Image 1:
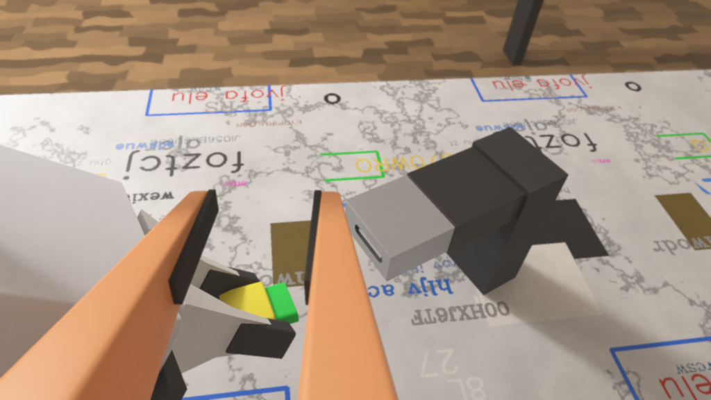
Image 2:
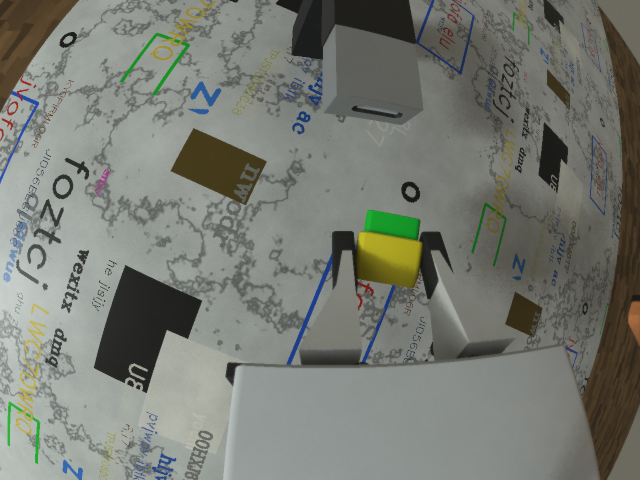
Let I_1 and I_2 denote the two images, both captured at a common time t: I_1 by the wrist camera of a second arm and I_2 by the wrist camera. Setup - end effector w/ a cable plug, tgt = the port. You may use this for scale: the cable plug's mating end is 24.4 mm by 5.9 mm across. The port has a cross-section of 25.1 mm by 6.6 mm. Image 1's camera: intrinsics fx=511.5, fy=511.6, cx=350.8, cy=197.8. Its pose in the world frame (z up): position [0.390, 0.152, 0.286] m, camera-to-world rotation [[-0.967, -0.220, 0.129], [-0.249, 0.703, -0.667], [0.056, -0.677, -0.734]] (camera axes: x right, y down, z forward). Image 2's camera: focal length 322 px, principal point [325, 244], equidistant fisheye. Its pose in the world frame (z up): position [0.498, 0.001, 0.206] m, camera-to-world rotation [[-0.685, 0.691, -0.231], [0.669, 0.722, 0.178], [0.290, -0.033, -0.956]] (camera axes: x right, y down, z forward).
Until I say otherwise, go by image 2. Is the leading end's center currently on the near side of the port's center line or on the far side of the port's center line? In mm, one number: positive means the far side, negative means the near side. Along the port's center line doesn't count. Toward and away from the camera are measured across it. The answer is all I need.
7.7
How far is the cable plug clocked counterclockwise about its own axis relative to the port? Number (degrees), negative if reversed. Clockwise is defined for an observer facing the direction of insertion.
17
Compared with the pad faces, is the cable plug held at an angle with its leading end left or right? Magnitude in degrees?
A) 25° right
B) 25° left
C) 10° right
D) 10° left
C
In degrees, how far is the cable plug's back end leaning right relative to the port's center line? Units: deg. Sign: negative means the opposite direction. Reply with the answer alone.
-9
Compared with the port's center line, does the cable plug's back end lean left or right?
Left
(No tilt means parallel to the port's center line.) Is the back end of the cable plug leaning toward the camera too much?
Yes
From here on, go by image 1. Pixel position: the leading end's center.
[291, 301]
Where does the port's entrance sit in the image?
[368, 243]
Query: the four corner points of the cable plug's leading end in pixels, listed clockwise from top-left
[284, 280], [298, 313], [299, 323], [285, 289]
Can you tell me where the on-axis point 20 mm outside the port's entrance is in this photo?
[332, 259]
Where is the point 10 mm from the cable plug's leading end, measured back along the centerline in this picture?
[270, 307]
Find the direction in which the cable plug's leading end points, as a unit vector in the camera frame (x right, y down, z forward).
[0.93, -0.22, 0.29]
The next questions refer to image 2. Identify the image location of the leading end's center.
[394, 215]
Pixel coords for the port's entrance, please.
[378, 111]
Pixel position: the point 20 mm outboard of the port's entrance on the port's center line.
[380, 153]
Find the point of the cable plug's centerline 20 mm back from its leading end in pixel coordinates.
[387, 260]
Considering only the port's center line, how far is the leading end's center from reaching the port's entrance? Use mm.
46.2 mm
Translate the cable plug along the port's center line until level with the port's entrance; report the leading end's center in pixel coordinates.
[389, 118]
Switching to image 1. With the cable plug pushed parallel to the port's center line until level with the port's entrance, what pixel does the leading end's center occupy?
[376, 260]
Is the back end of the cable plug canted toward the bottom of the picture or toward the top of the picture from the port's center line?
Up
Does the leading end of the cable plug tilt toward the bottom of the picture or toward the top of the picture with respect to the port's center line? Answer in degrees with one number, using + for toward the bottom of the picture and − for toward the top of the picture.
9
